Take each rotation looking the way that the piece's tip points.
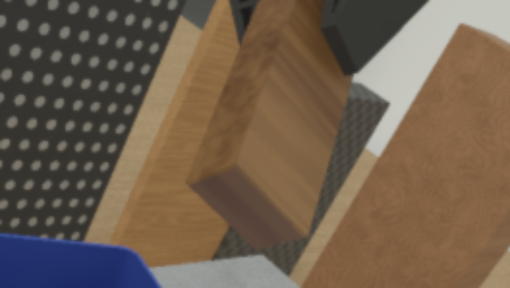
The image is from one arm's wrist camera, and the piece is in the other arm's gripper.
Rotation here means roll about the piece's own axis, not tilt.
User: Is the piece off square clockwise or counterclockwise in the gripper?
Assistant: clockwise
